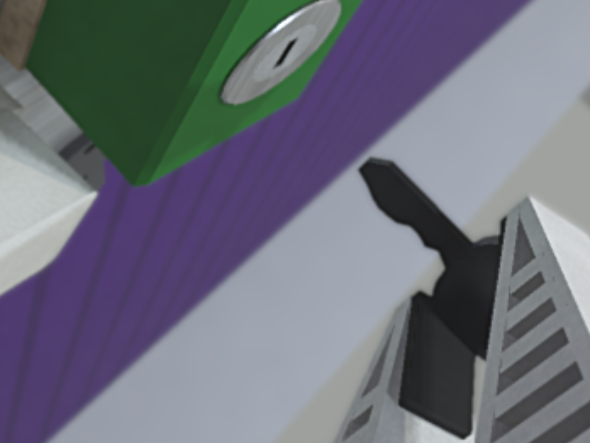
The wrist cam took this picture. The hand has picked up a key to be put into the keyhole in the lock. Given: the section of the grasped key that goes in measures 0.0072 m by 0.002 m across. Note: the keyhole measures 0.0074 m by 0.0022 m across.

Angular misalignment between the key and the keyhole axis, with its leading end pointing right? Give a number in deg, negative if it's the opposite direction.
-1

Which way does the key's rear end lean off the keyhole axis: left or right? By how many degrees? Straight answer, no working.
Right, 1°
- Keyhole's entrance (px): (285,53)

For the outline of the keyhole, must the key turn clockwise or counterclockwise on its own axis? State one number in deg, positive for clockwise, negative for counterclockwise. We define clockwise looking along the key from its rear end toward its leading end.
-13
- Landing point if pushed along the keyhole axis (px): (269,61)
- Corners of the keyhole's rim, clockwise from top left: (289,41), (298,36), (281,64), (272,69)
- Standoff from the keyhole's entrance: 22.2 mm
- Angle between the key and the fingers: 69°

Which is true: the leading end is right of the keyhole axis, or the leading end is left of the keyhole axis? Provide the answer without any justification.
Left

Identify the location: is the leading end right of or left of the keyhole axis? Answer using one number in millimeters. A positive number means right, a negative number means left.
-2.8
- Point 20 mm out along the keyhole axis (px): (368,142)

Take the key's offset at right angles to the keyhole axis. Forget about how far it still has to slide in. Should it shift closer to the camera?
No

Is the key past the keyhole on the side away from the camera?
No
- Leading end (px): (363,162)

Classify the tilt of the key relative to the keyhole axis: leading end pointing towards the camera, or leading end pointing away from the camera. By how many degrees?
Towards, 8°
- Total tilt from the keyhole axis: 8°
